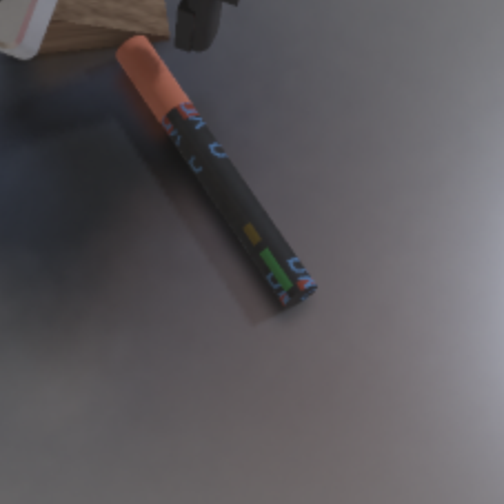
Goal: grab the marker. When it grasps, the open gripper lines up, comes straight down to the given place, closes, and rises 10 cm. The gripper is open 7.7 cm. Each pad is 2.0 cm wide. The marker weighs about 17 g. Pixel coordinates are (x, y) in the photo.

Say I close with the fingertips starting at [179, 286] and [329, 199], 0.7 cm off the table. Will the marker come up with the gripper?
Yes.
